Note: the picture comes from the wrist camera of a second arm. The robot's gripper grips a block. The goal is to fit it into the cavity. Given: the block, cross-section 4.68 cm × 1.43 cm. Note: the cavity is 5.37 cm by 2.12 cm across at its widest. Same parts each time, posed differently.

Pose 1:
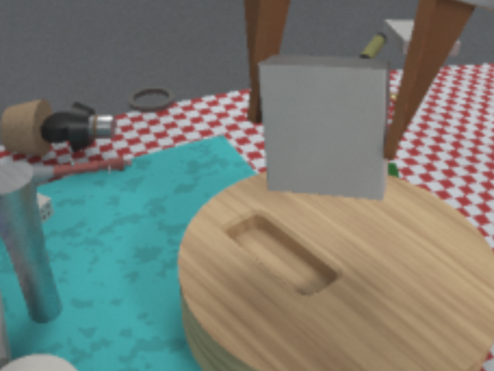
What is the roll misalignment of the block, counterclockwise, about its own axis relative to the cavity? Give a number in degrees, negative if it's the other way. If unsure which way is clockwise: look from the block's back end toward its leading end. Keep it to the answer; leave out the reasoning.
33
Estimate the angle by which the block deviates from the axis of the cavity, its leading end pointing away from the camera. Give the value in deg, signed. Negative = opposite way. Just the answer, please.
-9
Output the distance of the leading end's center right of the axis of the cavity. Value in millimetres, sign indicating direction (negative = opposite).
16.5
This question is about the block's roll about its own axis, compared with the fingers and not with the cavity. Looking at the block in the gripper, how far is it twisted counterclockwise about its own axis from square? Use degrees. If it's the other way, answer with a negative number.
6
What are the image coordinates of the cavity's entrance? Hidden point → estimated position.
[280, 249]
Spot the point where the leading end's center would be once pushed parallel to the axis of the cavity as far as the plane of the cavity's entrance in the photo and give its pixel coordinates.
[319, 242]
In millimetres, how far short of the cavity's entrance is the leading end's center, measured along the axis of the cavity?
29.9 mm

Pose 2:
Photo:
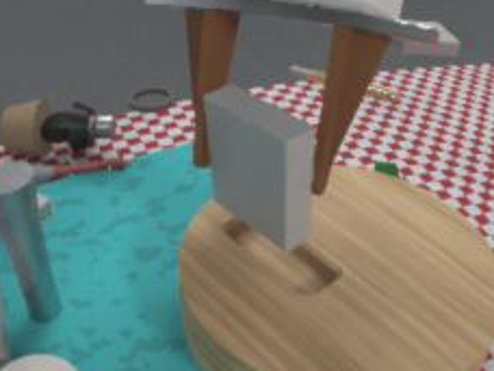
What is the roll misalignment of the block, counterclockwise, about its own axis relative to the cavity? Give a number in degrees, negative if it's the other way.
1
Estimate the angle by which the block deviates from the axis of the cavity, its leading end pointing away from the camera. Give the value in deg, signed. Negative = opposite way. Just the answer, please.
2
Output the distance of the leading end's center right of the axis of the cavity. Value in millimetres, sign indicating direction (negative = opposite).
-9.4
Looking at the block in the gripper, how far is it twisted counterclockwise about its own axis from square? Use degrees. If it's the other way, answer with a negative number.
-24
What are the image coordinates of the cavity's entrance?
[280, 249]
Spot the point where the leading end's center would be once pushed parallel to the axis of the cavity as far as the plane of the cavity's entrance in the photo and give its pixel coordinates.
[259, 237]
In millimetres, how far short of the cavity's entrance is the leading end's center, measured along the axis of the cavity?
11.1 mm

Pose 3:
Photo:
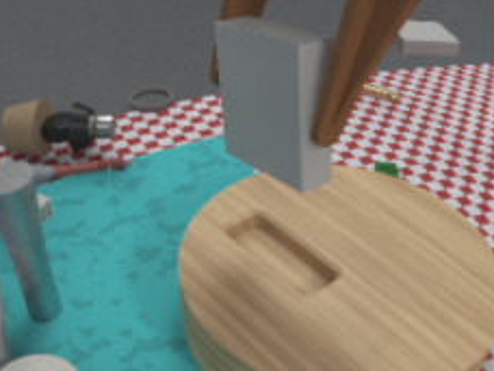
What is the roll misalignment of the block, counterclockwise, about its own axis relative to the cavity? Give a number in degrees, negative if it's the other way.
-3
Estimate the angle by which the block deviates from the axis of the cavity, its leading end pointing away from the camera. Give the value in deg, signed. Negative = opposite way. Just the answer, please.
-7
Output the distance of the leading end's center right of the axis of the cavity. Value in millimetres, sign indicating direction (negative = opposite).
-4.4
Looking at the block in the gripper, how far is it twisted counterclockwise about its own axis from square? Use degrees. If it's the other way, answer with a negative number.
-3
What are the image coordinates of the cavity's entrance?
[280, 249]
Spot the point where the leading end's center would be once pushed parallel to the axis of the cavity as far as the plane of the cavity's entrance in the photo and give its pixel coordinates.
[269, 255]
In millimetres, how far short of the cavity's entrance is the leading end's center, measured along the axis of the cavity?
46.0 mm

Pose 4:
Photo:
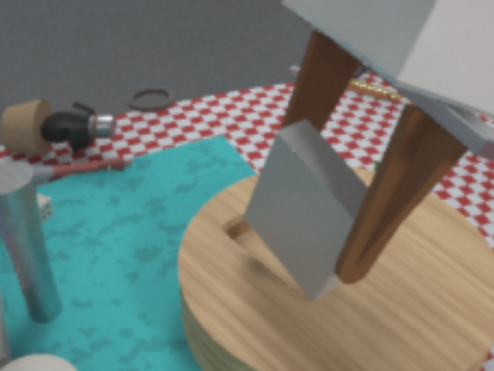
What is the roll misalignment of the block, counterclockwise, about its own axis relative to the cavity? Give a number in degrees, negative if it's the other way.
0
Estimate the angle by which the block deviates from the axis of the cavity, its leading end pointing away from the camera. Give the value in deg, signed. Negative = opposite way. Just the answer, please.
15
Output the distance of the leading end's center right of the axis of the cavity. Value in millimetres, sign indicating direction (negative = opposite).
4.0
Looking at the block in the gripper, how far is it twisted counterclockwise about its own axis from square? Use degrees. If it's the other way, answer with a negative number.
19
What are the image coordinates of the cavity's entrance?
[280, 249]
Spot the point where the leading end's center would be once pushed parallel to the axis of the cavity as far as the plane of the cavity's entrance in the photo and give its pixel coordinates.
[288, 267]
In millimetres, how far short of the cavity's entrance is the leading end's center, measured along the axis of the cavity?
9.2 mm
